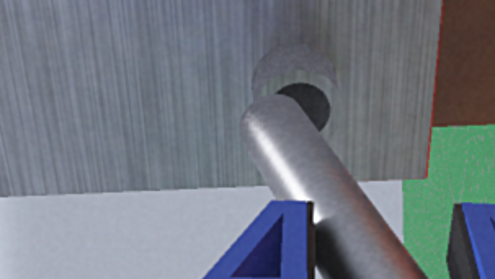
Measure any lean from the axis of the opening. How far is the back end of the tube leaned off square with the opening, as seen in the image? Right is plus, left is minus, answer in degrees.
13.6°
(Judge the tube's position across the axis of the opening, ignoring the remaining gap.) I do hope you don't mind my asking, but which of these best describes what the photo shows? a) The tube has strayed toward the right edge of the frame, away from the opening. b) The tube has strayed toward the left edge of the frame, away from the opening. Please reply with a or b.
b
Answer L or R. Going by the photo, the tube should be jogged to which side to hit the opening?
R
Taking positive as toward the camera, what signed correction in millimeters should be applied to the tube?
-4 mm
